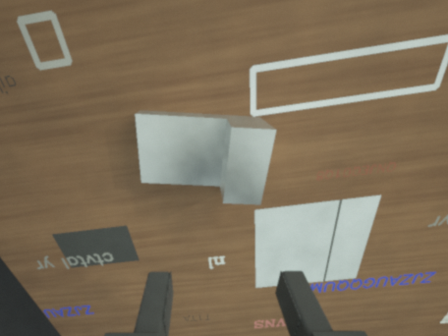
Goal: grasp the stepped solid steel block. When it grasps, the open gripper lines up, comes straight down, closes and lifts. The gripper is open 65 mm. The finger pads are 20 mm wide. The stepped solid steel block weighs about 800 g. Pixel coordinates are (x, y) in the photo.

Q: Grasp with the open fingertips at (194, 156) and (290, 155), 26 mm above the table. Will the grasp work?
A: Yes
